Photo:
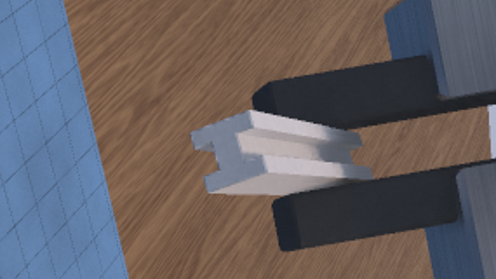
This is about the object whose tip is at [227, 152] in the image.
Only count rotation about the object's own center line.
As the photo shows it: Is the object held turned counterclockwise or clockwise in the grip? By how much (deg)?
counterclockwise, 7°

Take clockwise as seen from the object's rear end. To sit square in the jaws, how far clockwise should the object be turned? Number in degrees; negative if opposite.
-7
